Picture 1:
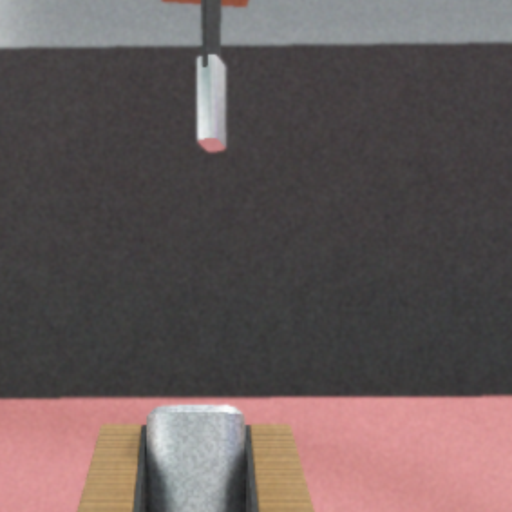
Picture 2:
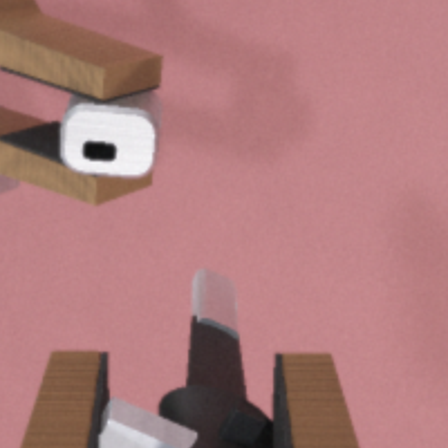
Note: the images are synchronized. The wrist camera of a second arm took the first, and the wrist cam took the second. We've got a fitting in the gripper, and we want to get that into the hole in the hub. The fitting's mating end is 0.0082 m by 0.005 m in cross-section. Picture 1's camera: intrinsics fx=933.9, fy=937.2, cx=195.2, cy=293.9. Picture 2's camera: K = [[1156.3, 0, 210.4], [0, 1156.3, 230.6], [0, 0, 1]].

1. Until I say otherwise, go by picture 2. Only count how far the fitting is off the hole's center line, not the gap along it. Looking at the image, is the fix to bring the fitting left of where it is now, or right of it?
The fix is to bring it left.

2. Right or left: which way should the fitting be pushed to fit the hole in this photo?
It should be pushed to the left.

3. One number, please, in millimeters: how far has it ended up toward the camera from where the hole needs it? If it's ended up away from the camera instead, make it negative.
-1.3 mm

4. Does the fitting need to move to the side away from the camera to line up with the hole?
No

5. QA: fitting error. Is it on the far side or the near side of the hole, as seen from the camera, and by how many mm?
Far side, 1.3 mm

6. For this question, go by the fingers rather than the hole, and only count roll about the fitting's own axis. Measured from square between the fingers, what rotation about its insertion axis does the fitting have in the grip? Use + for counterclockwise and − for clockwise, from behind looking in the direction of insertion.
-26.7°

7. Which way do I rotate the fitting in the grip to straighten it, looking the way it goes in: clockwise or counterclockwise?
counterclockwise

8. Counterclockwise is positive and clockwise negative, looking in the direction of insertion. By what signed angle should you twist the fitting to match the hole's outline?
+21.8°
